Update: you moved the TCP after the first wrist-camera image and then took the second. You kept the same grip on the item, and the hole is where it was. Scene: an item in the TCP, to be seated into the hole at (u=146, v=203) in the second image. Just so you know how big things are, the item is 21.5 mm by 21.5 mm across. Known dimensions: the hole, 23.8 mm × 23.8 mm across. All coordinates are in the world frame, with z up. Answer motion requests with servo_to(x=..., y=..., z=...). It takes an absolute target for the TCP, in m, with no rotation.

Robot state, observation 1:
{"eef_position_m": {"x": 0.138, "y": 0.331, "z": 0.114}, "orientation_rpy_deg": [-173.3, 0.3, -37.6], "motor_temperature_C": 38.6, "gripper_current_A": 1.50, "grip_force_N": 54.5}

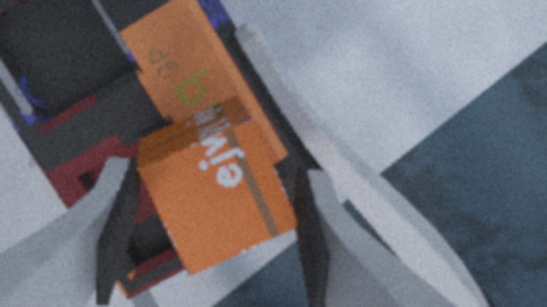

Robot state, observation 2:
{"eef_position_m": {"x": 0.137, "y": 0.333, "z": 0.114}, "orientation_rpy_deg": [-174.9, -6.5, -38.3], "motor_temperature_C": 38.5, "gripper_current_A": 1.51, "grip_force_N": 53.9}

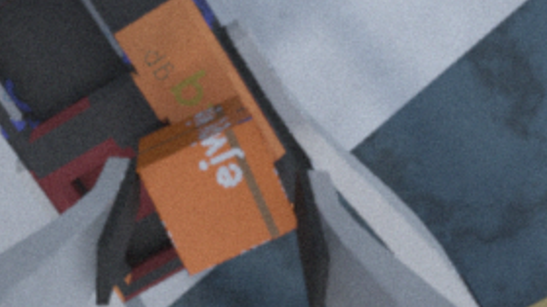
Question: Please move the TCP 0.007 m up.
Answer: servo_to(x=0.137, y=0.333, z=0.121)
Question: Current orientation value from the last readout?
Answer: [-174.9, -6.5, -38.3]
